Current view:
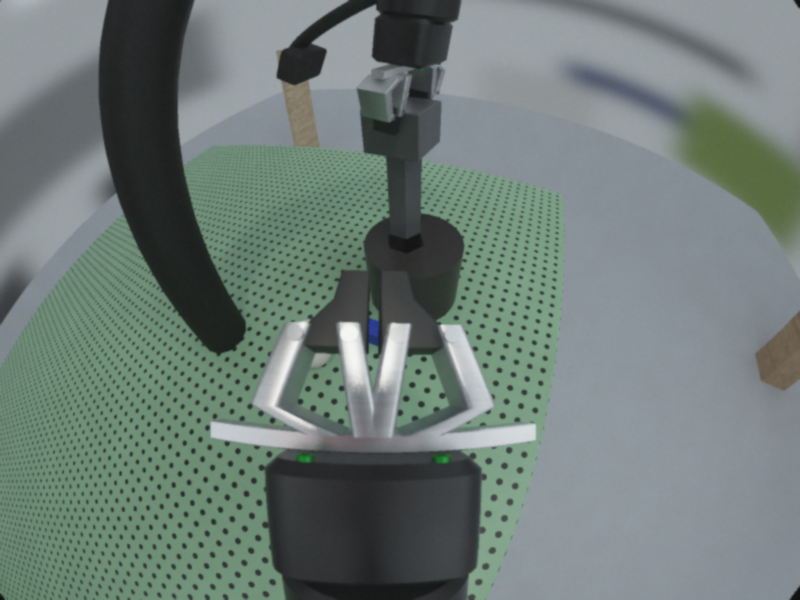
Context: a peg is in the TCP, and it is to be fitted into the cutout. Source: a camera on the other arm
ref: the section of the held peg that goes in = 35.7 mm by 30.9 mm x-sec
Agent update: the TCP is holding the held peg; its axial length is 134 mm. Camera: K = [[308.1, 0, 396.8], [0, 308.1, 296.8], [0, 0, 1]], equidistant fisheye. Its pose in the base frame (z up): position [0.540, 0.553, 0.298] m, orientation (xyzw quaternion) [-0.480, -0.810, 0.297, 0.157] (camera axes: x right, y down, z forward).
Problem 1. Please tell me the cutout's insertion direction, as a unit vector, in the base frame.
[0.00, 0.00, -1.00]
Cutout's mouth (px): [405, 240]
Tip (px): [404, 228]
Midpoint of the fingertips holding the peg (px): [402, 120]
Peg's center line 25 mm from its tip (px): [404, 209]
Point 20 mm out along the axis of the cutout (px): [405, 225]
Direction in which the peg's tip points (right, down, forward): [0.03, 0.63, 0.77]
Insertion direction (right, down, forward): [0.03, 0.63, 0.77]
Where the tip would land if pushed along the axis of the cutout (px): [404, 240]
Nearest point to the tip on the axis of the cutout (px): [405, 228]
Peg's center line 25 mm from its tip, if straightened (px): [404, 209]
